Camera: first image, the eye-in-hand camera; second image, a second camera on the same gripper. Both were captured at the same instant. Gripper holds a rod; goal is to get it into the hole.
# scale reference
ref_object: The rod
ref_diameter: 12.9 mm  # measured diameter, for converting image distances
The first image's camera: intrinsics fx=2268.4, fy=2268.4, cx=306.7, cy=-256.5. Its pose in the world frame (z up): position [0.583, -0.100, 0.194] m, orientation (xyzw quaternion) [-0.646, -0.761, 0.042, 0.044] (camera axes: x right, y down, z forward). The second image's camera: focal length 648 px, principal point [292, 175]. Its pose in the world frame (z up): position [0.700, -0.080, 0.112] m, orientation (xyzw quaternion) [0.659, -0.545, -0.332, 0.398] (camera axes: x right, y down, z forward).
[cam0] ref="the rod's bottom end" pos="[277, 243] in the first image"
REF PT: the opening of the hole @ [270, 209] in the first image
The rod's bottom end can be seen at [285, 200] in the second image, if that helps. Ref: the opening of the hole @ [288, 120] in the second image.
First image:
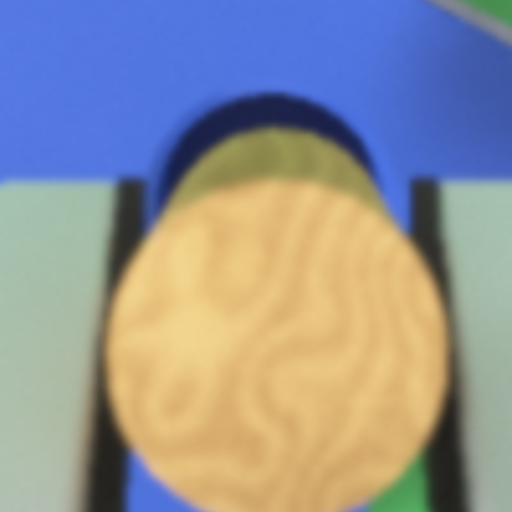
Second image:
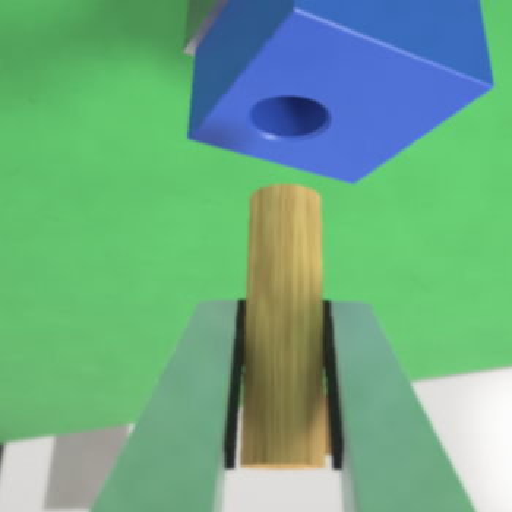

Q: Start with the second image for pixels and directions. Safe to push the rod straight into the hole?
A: Yes. It's lined up and straight, so push it straight in.
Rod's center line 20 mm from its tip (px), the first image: [277, 281]
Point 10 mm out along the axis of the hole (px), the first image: [269, 223]
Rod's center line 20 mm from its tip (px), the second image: [284, 308]
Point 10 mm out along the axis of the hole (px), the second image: [288, 165]
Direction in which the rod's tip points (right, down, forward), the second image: [0.00, -0.89, 0.46]
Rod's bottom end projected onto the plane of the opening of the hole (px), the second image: [286, 118]
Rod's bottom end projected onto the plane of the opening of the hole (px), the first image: [277, 216]
